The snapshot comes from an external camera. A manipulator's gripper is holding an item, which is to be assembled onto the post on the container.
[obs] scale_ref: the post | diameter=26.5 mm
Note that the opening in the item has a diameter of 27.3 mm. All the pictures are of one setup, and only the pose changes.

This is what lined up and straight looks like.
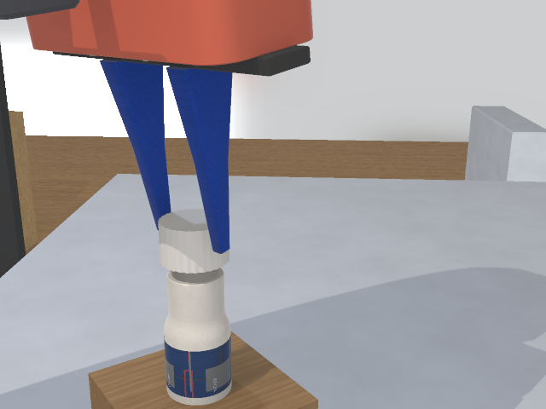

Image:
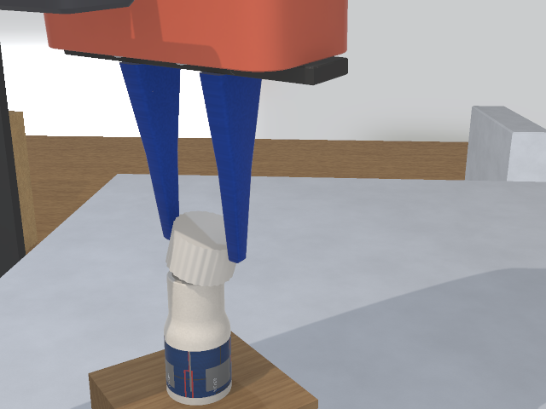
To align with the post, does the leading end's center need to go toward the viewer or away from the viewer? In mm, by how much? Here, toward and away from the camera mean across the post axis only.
3 mm away

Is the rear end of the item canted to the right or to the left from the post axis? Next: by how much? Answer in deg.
13° right

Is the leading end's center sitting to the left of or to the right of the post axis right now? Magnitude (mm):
2 mm right

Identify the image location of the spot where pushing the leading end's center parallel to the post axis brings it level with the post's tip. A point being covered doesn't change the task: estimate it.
[200, 275]

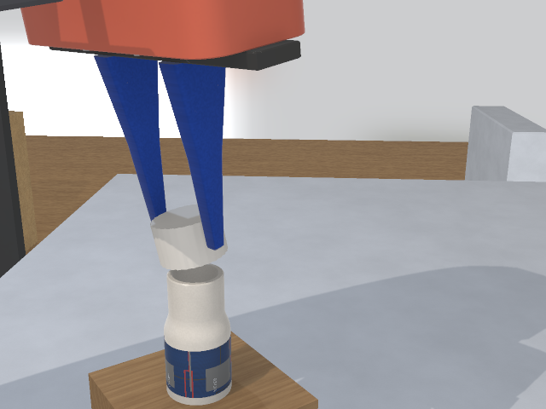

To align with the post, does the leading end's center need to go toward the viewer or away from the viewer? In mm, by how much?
0 mm

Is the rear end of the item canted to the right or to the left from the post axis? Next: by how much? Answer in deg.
11° left

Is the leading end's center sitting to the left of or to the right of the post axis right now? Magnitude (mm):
0 mm

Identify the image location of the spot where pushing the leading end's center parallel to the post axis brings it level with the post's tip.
[194, 273]

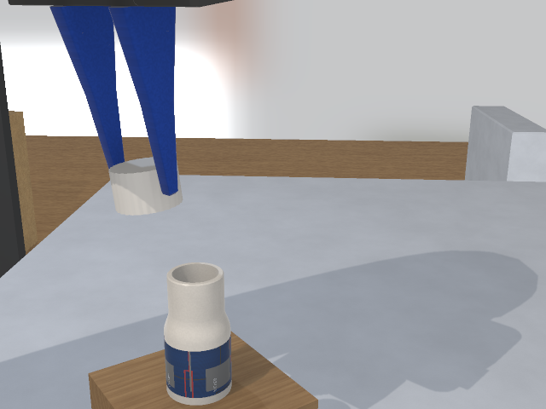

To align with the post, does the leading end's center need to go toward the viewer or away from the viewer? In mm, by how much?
19 mm toward

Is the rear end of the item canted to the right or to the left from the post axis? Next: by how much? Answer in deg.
6° left

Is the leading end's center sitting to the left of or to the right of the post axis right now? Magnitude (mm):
20 mm left

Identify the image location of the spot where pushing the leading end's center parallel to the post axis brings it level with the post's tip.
[152, 260]

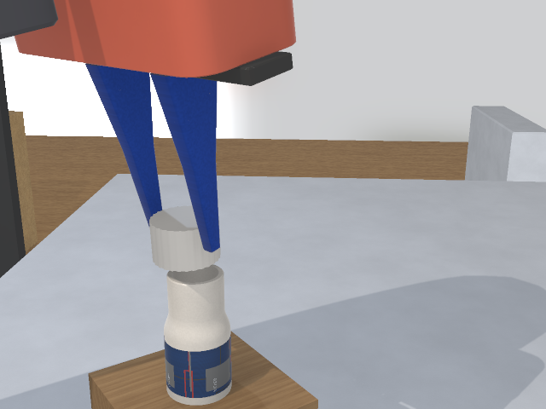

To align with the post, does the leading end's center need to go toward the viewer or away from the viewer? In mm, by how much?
5 mm toward

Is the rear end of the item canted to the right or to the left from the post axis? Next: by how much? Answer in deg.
1° left

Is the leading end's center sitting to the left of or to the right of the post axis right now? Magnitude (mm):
4 mm left

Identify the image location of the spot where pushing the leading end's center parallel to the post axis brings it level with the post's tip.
[187, 269]

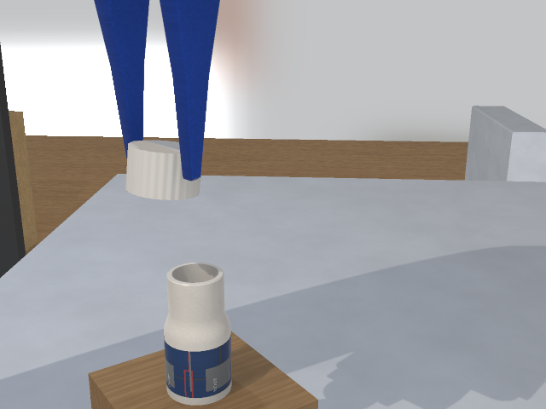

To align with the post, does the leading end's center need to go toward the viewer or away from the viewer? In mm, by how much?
5 mm away

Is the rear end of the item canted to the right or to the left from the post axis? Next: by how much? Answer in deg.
6° right

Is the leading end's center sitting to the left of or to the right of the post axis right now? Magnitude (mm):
13 mm left

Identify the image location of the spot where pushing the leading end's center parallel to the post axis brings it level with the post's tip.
[167, 279]

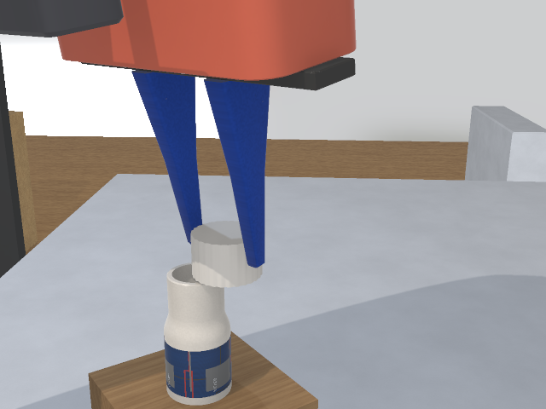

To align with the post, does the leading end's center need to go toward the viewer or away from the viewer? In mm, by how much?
9 mm away

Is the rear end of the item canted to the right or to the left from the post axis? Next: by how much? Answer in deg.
0°

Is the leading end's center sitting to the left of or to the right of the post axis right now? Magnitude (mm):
15 mm right

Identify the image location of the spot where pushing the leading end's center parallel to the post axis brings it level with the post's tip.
[227, 279]

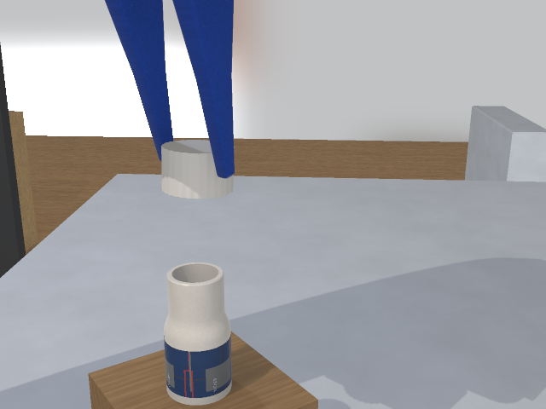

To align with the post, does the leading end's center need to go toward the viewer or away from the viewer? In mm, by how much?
0 mm

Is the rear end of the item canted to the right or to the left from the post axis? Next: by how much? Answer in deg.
2° right

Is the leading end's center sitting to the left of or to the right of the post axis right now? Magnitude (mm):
2 mm right

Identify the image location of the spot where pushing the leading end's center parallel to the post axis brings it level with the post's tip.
[200, 272]
